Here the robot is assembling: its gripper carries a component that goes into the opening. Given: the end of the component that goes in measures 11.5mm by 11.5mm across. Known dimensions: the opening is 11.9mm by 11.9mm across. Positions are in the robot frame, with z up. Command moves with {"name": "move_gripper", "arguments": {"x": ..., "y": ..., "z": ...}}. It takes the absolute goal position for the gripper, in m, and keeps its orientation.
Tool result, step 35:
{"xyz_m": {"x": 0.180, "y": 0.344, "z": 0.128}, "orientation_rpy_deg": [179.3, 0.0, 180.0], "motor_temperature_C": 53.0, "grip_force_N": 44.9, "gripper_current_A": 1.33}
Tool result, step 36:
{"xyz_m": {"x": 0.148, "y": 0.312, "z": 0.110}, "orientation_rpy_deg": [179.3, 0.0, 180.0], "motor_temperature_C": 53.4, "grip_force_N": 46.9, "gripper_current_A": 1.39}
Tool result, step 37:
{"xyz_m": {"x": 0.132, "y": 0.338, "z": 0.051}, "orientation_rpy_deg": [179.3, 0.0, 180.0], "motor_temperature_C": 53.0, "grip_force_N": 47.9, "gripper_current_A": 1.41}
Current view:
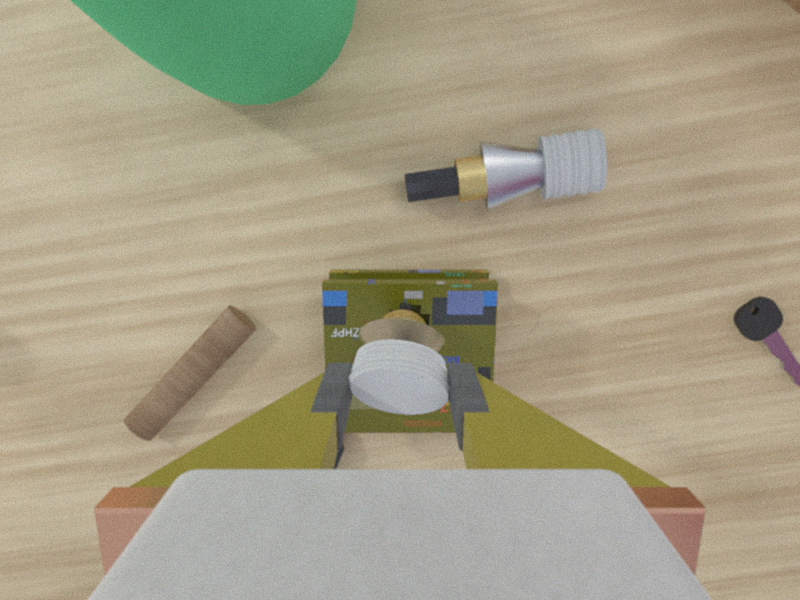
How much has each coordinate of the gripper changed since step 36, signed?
{"x": -0.016, "y": 0.026, "z": -0.059}
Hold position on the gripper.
{"name": "move_gripper", "arguments": {"x": 0.132, "y": 0.338, "z": 0.051}}
